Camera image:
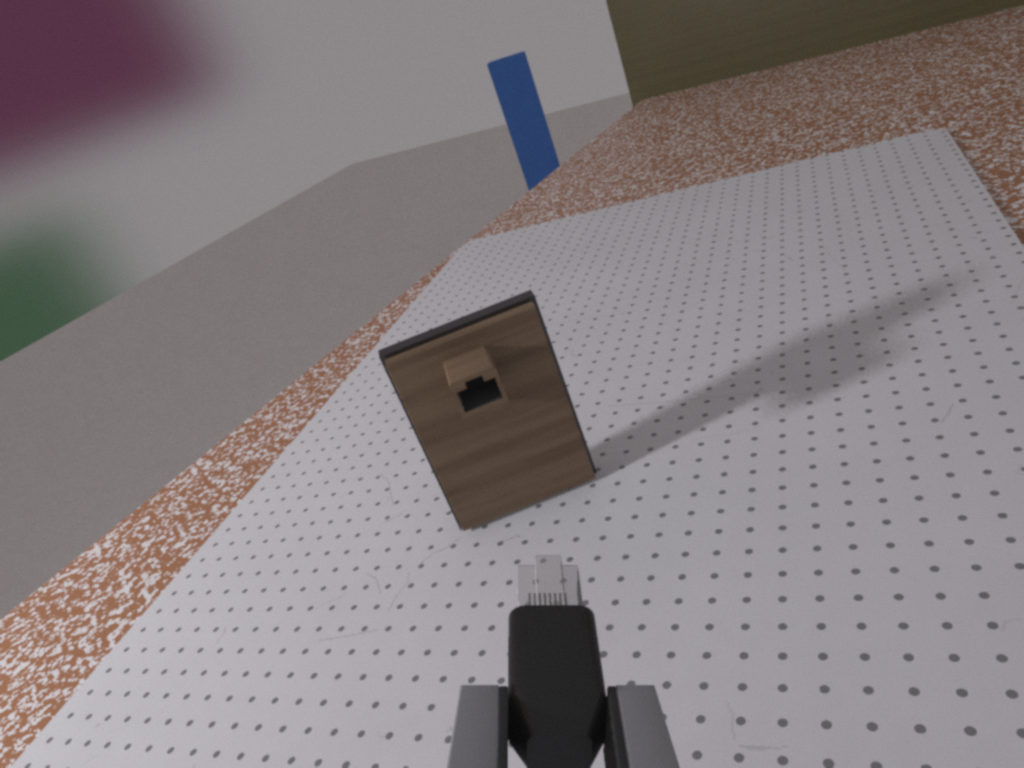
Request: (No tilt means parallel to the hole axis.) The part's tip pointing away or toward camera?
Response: away

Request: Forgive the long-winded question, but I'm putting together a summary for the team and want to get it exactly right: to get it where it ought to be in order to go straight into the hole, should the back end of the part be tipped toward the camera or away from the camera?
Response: Away

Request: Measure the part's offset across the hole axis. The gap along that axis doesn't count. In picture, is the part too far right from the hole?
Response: Yes

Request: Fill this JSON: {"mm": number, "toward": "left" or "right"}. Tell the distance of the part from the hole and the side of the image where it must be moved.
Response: {"mm": 1, "toward": "left"}

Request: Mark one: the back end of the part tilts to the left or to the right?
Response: left

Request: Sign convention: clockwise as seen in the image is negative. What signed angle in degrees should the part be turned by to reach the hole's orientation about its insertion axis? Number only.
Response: 19
